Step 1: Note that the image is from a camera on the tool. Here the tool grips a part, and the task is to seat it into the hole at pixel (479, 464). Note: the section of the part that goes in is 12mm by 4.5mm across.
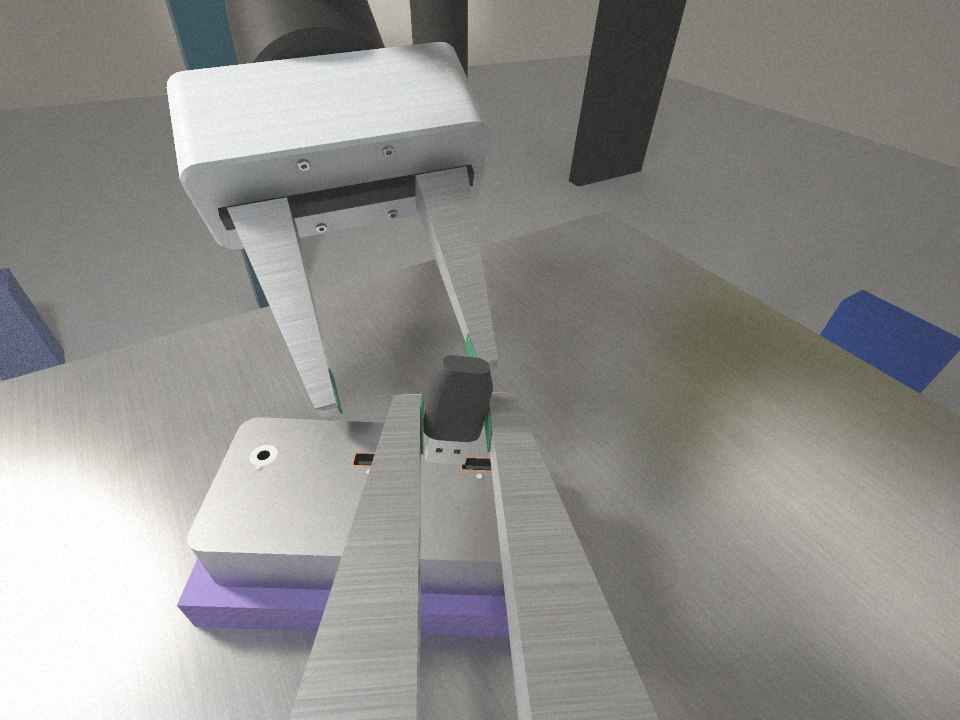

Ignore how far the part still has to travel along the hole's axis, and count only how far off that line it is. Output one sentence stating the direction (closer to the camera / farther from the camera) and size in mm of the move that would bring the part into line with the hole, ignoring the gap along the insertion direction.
Move it 17 mm farther from the camera.

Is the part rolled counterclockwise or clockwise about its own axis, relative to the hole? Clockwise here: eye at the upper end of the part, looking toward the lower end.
counterclockwise

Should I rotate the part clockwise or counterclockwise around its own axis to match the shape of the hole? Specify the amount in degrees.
clockwise, 5 deg

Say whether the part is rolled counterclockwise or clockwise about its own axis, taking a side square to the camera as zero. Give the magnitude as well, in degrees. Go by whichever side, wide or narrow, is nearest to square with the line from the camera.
counterclockwise, 12 deg

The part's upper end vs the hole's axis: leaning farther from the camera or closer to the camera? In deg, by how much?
farther, 6 deg

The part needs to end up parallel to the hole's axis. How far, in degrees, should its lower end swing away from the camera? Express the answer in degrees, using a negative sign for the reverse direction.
+6

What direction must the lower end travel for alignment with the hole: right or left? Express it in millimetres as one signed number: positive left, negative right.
-11

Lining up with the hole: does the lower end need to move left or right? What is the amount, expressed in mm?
right, 11 mm

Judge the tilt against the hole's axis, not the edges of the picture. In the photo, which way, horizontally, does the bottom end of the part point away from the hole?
Left
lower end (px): (444,458)
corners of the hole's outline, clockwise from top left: (462,457), (496,459), (497,470), (461,469)
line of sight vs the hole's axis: 36 deg
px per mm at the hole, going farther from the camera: 2.3
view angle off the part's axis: 43 deg
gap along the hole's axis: 25 mm
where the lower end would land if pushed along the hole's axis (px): (444,504)
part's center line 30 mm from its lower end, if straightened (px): (445,388)
